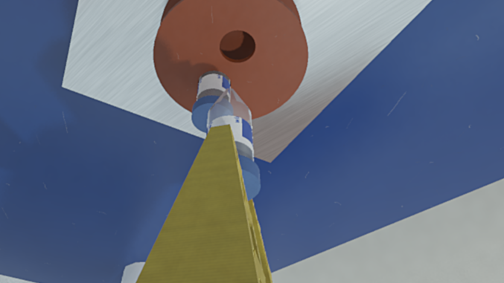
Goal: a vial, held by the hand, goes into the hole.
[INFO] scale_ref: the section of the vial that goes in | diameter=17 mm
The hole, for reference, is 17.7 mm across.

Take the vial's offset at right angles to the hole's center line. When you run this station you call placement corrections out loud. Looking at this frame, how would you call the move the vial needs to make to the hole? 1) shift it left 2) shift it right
2
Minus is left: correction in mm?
4 mm
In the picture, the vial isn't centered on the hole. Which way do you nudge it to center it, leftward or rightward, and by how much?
Rightward, 4 mm
